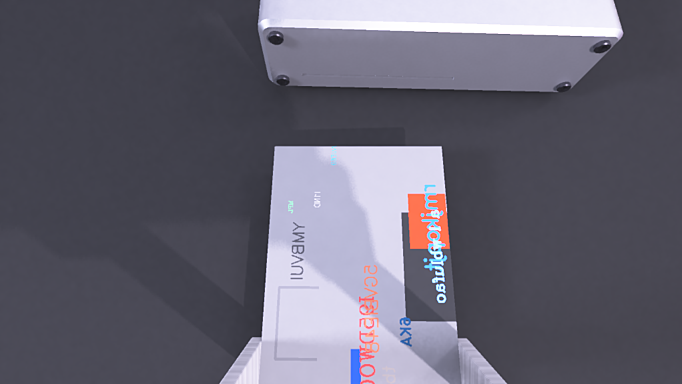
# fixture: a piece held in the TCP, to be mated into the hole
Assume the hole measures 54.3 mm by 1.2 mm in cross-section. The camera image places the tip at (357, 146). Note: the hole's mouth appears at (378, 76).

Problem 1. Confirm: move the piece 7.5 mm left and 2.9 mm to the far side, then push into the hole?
Not yet. That move goes the wrong way. Turn the piece 3° clockwise, as seen from its back end. Shift the piece 7.5 mm right and 2.9 mm to the far side. Then slide it straight in.
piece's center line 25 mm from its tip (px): (358, 220)
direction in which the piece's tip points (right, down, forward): [0.01, -0.95, 0.32]
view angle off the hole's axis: 53°
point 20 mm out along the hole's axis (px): (379, 126)
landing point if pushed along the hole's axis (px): (356, 72)
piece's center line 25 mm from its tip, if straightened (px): (358, 220)
